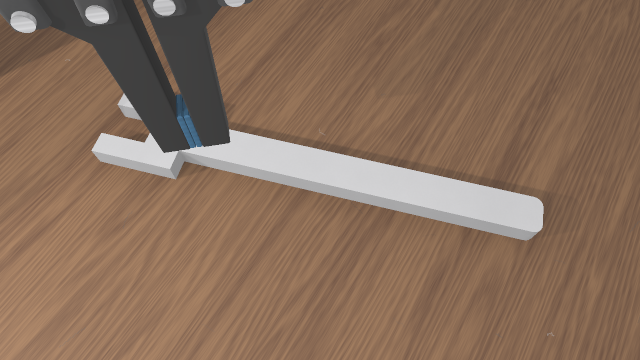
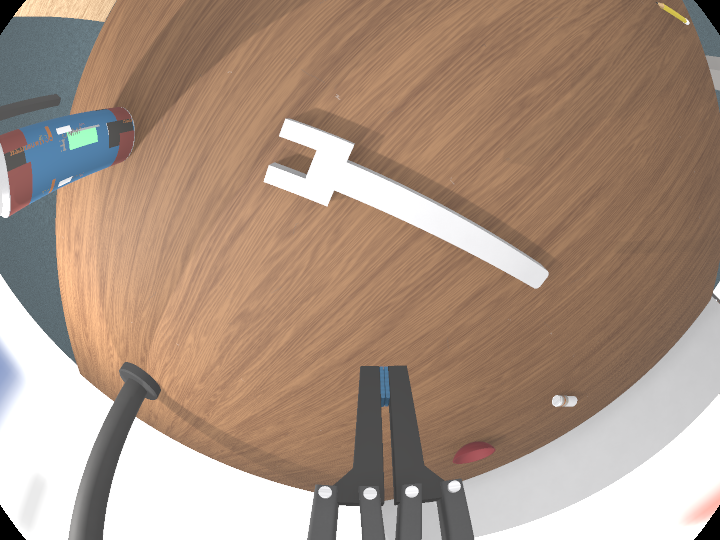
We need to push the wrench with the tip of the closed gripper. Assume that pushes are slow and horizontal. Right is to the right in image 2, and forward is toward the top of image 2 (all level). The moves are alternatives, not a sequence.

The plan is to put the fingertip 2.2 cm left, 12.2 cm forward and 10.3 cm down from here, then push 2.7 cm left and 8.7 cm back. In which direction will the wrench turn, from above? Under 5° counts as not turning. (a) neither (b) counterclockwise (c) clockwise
b

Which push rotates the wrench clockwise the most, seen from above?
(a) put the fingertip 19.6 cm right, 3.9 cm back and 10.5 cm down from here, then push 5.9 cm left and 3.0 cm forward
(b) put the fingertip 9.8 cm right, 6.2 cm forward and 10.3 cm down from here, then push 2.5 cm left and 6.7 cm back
(b)

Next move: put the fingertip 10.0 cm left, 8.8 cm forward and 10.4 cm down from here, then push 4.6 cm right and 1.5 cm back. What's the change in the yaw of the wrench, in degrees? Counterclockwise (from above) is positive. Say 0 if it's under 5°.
0

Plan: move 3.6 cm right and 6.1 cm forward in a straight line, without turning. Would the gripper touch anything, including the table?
No.

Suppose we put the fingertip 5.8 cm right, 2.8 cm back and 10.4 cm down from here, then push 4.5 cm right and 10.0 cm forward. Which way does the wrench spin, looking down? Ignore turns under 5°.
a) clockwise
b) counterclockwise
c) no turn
b

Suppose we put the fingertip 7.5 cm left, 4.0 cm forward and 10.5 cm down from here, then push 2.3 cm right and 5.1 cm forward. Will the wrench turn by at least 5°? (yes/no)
yes

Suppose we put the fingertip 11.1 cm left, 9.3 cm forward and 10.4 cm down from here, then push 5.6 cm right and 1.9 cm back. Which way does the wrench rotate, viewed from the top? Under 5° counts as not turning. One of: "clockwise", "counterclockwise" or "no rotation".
no rotation

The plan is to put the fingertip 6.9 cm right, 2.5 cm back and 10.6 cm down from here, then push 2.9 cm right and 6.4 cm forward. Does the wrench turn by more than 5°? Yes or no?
Yes

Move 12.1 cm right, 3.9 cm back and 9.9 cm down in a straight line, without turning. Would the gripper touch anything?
No.

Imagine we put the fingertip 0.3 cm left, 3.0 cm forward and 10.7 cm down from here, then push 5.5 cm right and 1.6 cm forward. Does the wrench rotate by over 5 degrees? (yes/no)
no
